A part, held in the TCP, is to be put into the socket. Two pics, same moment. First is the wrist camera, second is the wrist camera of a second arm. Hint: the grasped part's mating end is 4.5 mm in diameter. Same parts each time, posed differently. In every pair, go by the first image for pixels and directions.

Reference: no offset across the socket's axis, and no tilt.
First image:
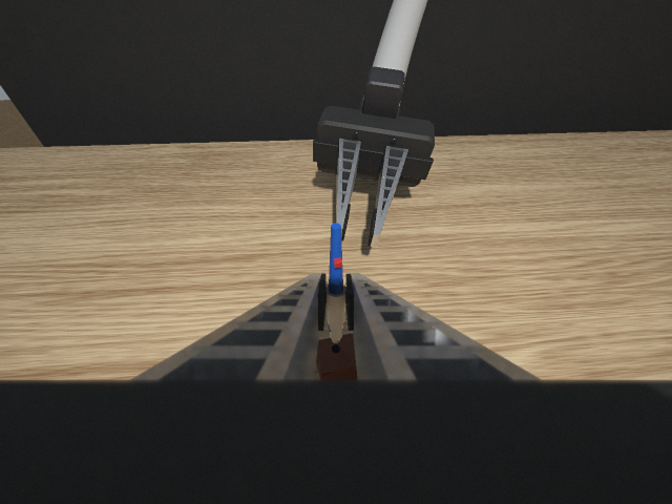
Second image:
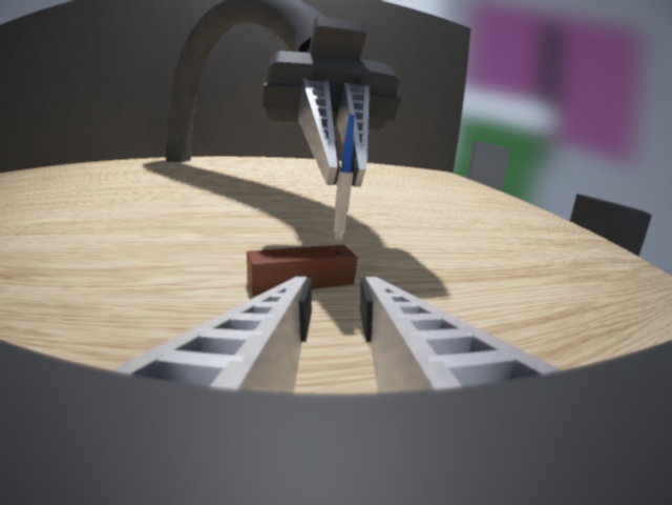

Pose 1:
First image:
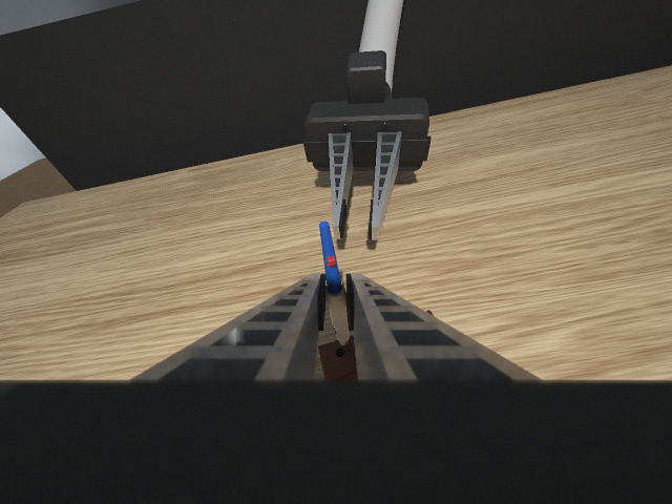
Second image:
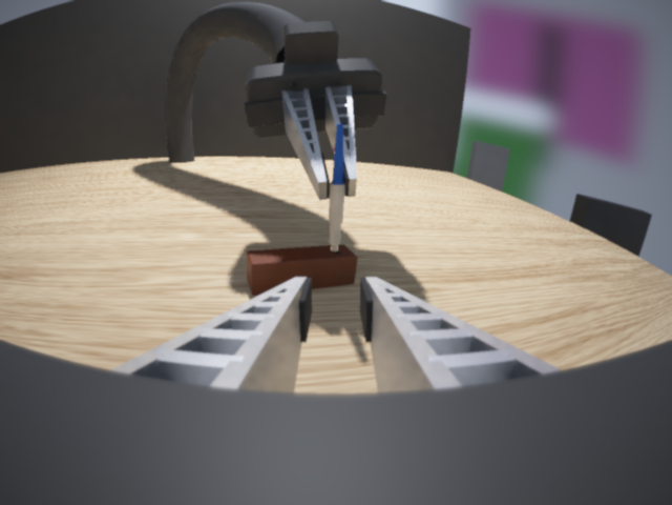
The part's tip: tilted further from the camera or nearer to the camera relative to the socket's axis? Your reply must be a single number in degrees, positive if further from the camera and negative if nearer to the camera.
-1

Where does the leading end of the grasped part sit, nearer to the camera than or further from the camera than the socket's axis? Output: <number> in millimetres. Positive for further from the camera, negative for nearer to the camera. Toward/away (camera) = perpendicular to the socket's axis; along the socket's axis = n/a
3
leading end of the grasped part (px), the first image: [343, 341]
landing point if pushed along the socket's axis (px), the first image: [344, 345]
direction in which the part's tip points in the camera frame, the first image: [0.11, 0.76, 0.64]

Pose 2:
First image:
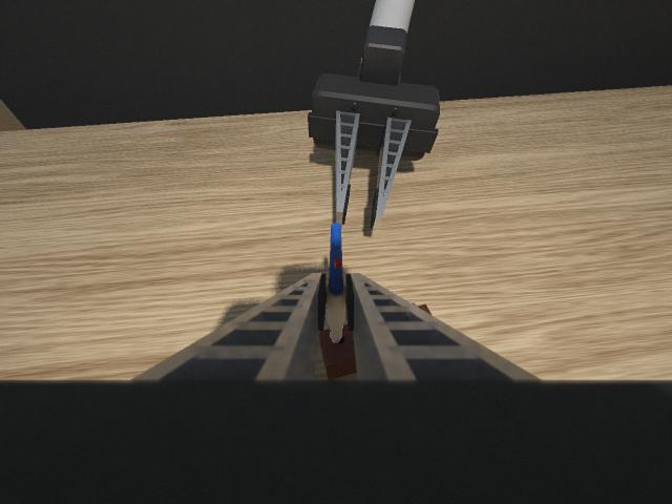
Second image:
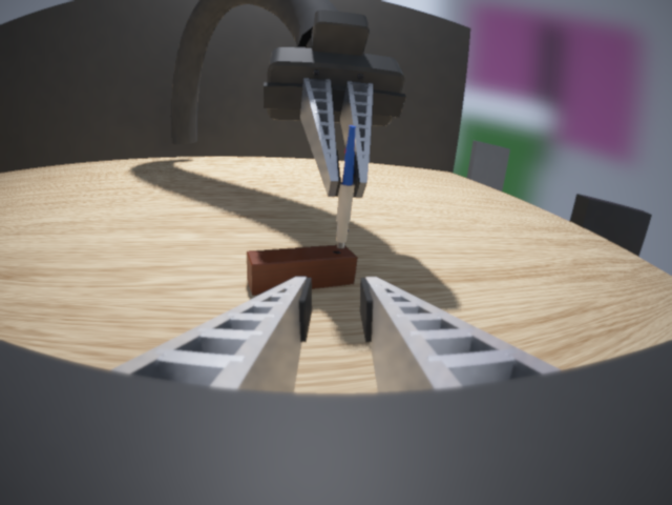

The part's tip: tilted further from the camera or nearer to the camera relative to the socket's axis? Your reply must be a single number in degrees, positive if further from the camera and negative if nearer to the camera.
-6

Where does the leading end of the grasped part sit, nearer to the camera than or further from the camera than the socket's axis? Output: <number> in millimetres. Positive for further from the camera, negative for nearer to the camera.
-2
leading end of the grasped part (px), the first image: [335, 339]
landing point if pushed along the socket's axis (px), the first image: [336, 342]
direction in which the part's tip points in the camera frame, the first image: [0.00, 0.75, 0.67]

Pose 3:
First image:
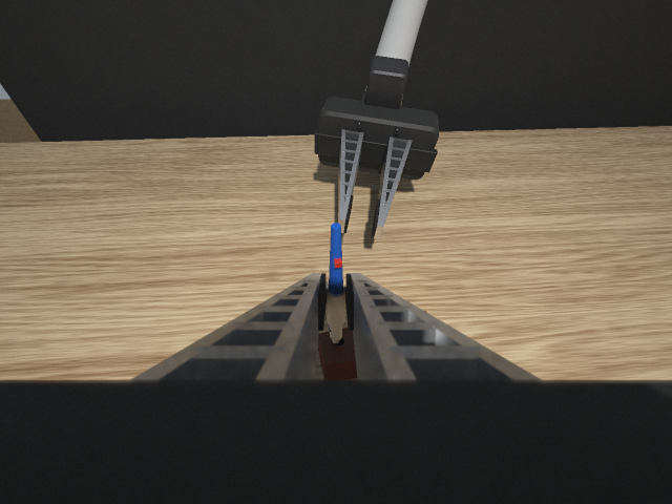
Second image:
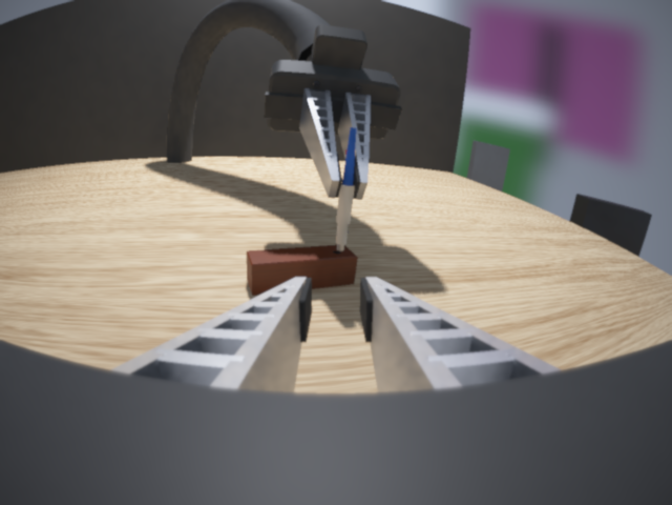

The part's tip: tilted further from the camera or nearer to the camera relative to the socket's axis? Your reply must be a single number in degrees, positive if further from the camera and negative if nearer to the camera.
0

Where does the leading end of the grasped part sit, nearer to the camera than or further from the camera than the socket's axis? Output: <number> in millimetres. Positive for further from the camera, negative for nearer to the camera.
0
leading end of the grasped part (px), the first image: [335, 339]
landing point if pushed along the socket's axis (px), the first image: [335, 341]
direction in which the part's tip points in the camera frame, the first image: [0.00, 0.75, 0.67]

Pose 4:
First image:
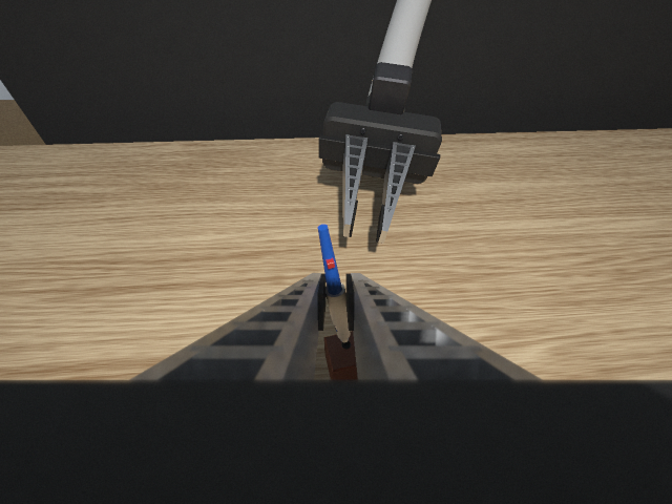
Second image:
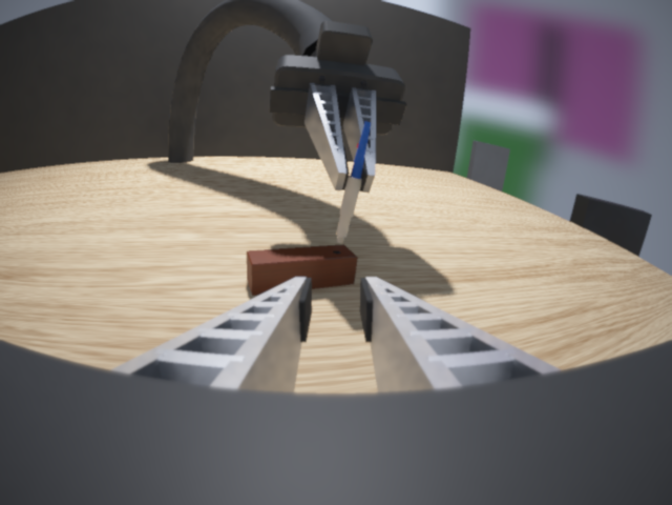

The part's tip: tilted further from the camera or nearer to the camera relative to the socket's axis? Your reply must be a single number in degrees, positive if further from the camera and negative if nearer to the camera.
1

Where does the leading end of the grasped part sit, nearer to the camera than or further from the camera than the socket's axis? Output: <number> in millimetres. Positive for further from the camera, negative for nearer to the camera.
0
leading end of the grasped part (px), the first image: [344, 339]
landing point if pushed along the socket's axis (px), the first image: [344, 345]
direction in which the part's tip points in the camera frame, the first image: [0.12, 0.73, 0.67]

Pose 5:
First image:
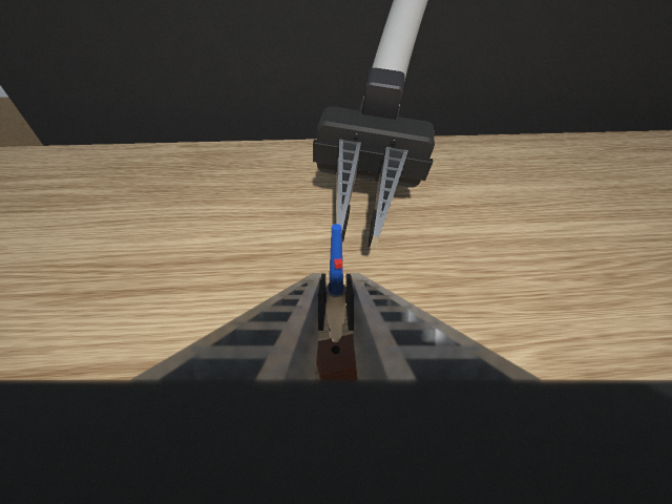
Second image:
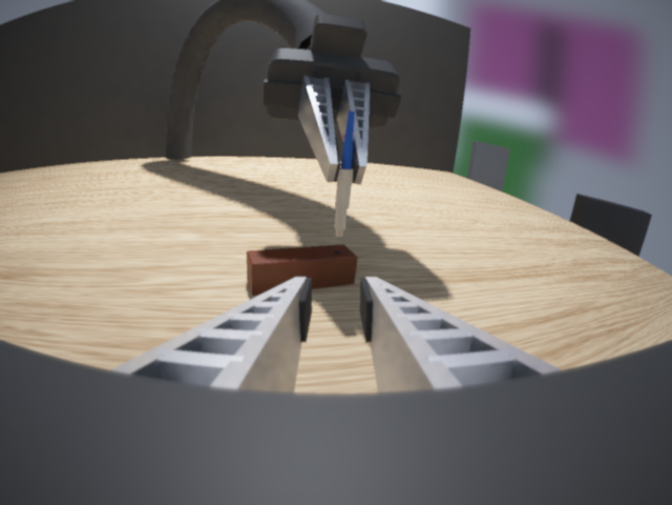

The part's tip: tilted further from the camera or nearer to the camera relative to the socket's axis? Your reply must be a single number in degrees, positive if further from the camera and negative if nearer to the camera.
0

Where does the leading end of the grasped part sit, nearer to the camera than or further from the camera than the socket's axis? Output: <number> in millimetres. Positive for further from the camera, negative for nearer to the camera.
0
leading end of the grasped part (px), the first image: [335, 338]
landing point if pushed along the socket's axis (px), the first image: [335, 349]
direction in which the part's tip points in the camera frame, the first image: [-0.01, 0.74, 0.68]
